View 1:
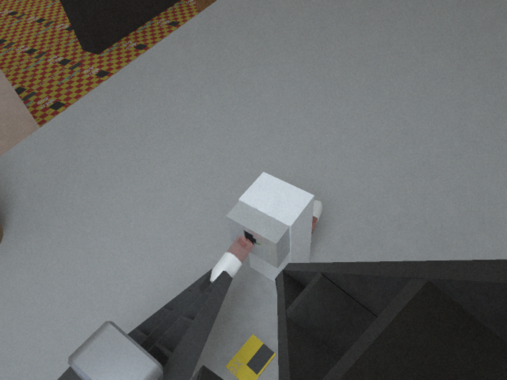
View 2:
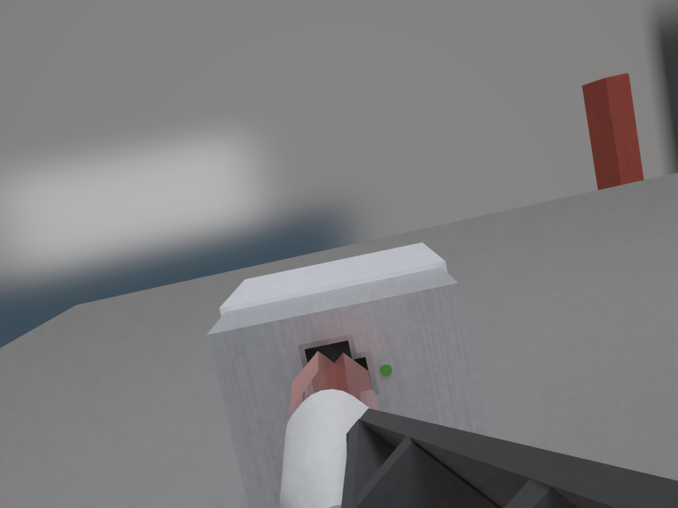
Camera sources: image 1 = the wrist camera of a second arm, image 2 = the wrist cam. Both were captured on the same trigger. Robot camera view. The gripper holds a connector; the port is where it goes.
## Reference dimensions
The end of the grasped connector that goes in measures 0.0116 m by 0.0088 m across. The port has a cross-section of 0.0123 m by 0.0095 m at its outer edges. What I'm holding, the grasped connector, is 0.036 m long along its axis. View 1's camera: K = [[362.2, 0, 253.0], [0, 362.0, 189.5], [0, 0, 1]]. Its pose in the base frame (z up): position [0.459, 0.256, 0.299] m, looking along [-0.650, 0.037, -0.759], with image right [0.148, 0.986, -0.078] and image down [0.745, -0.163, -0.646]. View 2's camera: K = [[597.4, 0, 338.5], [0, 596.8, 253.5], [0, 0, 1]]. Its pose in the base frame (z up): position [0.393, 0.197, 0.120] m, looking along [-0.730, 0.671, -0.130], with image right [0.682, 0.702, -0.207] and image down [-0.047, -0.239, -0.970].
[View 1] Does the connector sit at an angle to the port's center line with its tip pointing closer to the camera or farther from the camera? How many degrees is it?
closer, 4 deg
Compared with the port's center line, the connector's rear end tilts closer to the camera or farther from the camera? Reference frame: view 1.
farther
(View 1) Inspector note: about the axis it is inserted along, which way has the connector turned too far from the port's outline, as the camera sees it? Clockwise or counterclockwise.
counterclockwise
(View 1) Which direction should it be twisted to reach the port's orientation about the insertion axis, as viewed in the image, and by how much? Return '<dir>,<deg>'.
clockwise,40
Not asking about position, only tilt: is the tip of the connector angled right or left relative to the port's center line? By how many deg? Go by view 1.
left, 3 deg
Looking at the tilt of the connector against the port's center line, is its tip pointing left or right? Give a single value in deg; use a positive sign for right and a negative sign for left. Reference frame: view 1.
-3
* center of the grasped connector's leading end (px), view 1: (246, 240)
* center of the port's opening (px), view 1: (249, 237)
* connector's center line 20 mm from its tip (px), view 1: (229, 264)
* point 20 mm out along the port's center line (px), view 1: (231, 259)
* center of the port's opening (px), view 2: (334, 380)
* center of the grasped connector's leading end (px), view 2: (333, 386)
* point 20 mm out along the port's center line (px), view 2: (332, 432)
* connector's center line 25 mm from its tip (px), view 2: (341, 477)
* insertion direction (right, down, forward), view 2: [0.00, -0.13, 0.99]
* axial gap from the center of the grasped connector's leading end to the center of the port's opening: 3.0 mm
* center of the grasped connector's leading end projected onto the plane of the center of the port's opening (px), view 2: (334, 380)
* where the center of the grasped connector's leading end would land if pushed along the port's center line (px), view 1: (249, 237)
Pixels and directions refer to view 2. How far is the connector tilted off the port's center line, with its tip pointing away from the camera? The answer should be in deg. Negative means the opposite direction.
-4
